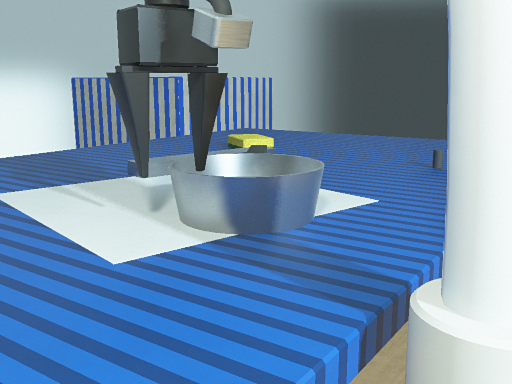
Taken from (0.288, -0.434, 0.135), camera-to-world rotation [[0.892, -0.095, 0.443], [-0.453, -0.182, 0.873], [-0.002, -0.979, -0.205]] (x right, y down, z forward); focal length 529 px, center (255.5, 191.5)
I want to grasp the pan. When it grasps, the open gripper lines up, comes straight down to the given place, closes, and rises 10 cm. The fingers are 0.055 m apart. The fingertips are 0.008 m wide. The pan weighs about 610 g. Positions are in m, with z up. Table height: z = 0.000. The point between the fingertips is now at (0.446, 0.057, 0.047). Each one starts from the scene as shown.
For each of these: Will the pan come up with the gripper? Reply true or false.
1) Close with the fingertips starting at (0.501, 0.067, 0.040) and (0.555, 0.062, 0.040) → false
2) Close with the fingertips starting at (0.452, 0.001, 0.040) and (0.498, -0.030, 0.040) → false
